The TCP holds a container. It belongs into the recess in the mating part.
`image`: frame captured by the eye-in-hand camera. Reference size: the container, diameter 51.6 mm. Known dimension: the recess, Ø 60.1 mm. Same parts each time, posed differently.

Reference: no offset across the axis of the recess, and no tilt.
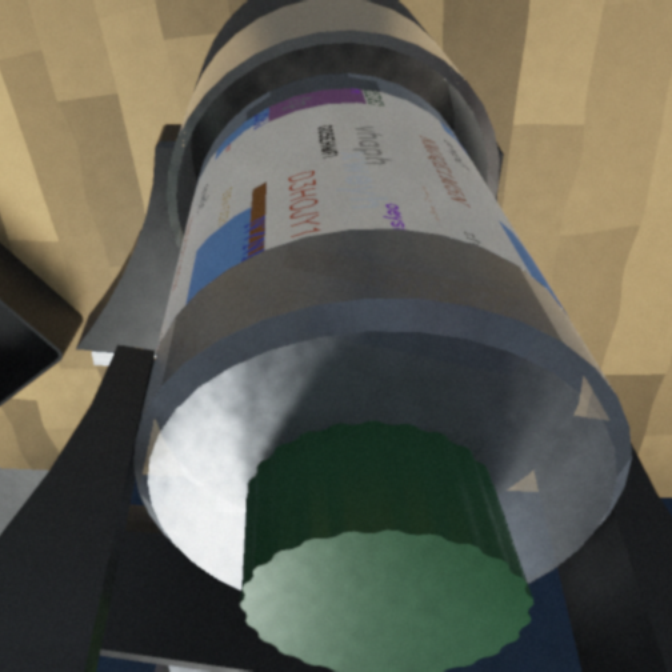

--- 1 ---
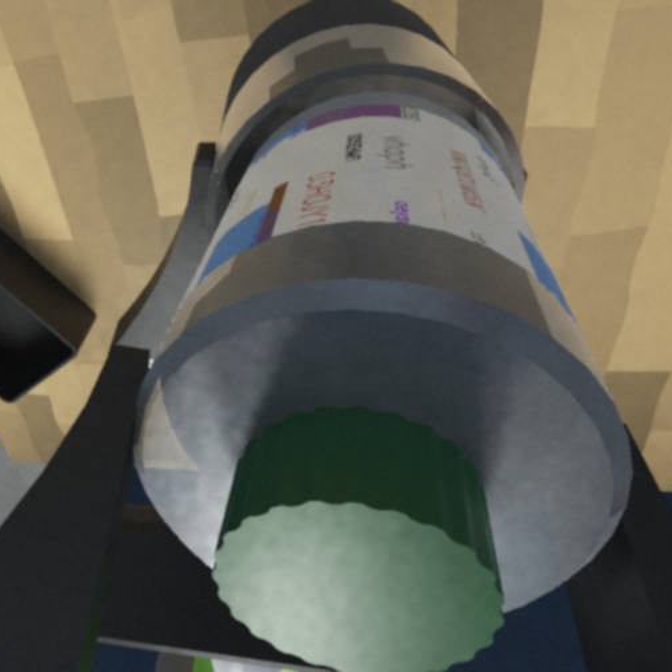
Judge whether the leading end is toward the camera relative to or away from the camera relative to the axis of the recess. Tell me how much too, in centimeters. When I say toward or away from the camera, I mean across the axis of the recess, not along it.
Toward, 0.26 cm

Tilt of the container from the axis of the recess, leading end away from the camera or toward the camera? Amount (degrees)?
Away, 6°

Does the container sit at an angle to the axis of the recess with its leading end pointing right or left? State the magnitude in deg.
Right, 6°

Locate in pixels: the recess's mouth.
[357, 222]

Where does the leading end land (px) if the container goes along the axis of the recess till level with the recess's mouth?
[361, 210]

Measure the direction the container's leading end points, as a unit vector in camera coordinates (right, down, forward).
[0.25, -0.55, 0.80]

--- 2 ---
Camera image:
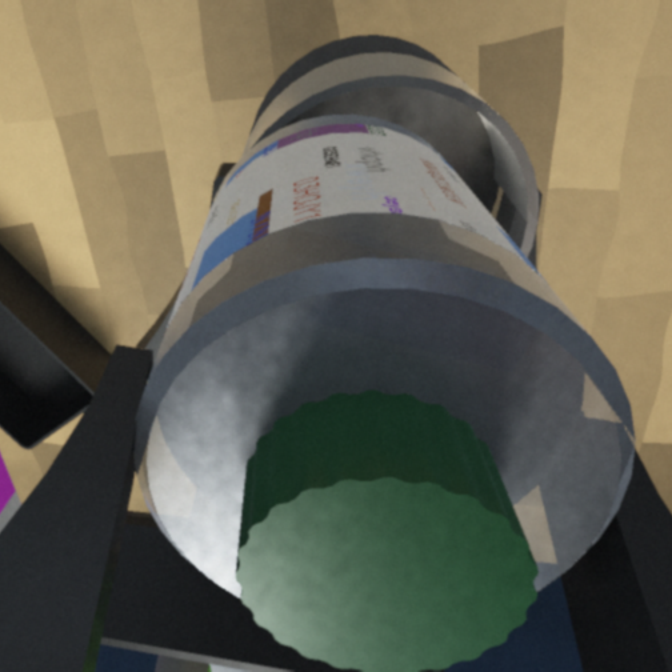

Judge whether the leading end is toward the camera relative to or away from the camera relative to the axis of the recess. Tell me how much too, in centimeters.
Toward, 0.28 cm

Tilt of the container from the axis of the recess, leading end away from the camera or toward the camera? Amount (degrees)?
Away, 2°

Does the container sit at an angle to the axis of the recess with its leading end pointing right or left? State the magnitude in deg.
Left, 2°

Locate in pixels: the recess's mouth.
[372, 234]

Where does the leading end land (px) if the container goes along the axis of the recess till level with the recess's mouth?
[330, 228]

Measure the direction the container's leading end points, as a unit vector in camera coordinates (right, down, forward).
[0.15, -0.49, 0.86]

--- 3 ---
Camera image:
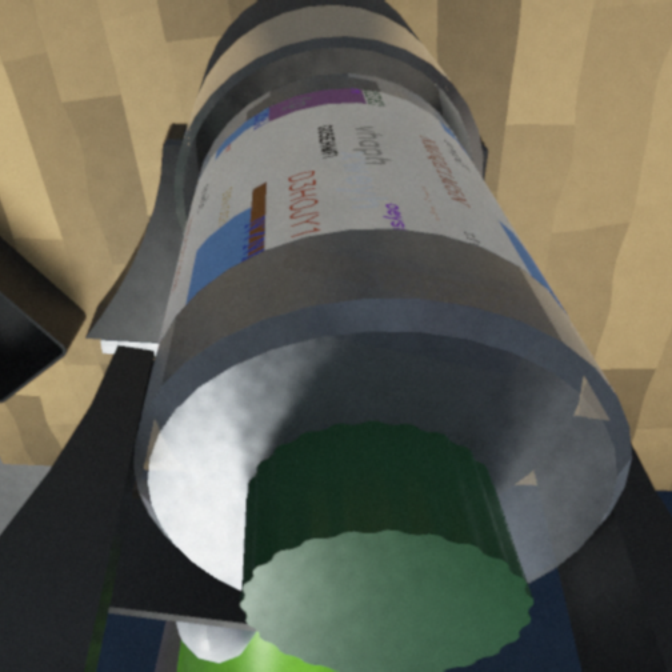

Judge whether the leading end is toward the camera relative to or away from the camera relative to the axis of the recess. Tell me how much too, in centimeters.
Toward, 0.29 cm

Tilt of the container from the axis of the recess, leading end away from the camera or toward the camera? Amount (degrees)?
0°

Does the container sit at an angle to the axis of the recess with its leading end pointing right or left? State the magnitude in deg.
0°

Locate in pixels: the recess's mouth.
[322, 197]

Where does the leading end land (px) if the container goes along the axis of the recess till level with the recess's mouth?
[322, 184]

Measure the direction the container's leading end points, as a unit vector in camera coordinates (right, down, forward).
[0.12, -0.61, 0.78]

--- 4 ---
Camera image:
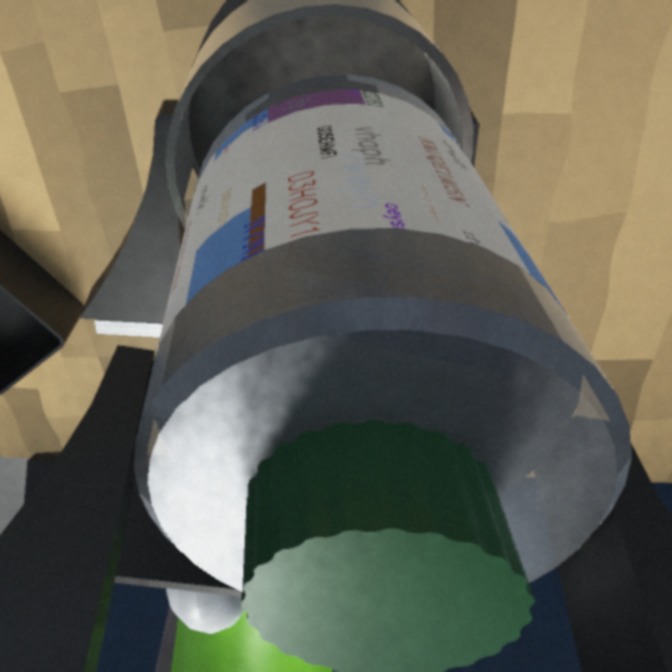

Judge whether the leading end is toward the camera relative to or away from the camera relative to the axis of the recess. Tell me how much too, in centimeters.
Away, 0.23 cm

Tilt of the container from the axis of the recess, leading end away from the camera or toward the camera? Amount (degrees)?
0°

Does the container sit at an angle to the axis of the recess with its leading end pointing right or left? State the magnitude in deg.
0°

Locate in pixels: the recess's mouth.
[313, 170]

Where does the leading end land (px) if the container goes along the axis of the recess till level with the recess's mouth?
[320, 178]

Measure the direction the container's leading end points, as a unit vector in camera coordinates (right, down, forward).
[0.12, -0.61, 0.79]

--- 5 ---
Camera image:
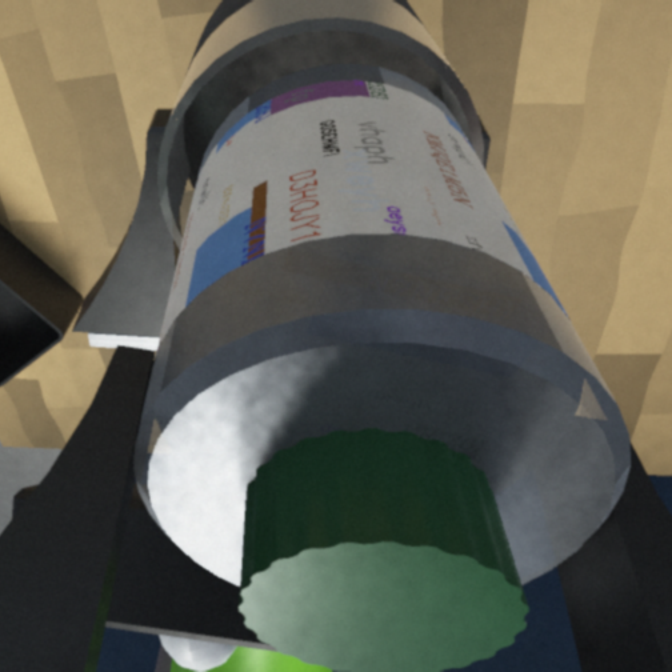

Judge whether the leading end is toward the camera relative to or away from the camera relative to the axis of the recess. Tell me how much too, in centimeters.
0.00 cm

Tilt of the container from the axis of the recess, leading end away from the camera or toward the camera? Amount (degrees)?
0°

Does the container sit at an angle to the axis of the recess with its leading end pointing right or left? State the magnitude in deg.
0°

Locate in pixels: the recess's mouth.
[313, 189]

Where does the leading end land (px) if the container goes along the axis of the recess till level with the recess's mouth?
[326, 187]

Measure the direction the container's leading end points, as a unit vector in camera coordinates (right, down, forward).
[0.12, -0.64, 0.76]

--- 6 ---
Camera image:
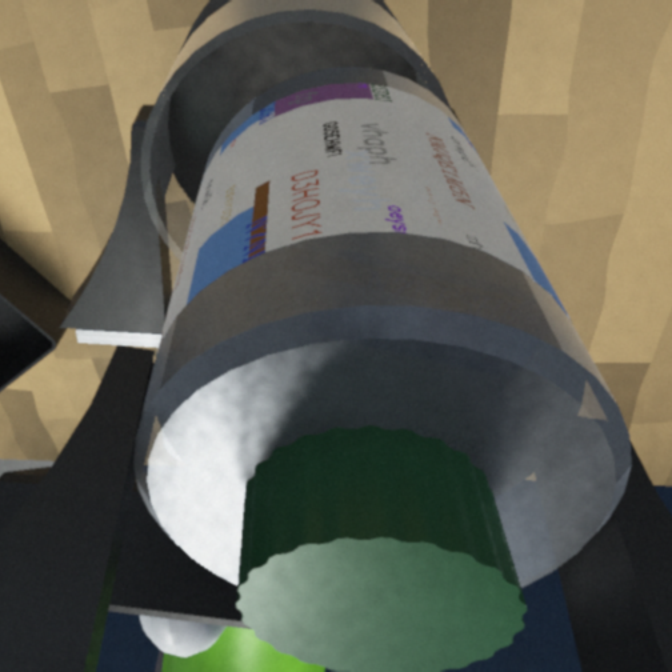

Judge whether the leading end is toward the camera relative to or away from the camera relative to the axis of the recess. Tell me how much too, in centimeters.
Away, 0.20 cm

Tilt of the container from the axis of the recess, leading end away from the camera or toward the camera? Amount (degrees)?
Toward, 1°

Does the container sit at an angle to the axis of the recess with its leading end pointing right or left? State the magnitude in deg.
Right, 1°

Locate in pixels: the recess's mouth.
[292, 179]

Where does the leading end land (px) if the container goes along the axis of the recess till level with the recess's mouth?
[329, 183]

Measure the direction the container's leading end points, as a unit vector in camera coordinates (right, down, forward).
[0.14, -0.63, 0.77]

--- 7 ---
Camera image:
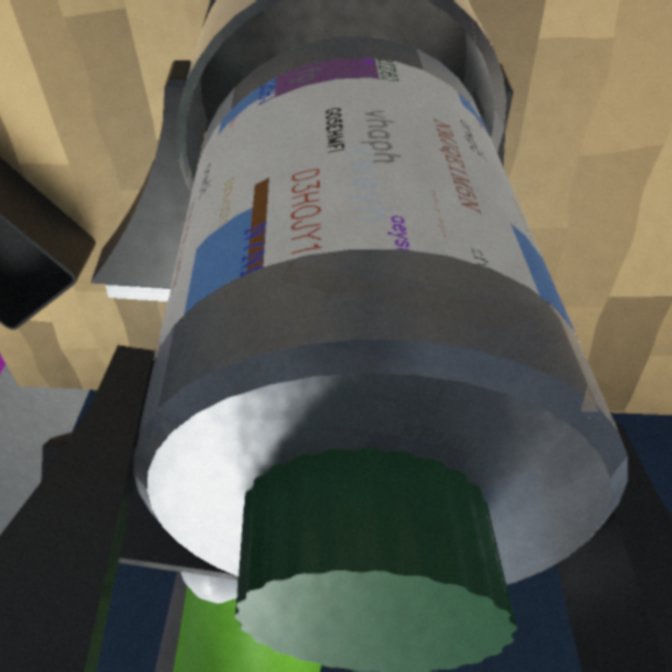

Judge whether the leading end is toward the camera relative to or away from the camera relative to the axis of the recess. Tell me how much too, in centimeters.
Toward, 0.02 cm

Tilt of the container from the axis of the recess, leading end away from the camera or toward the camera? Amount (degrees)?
0°

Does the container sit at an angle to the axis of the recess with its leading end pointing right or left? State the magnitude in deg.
0°

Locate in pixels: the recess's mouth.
[332, 146]

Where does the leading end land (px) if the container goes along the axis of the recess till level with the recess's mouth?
[333, 145]

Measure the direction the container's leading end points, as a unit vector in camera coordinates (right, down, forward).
[0.13, -0.71, 0.70]
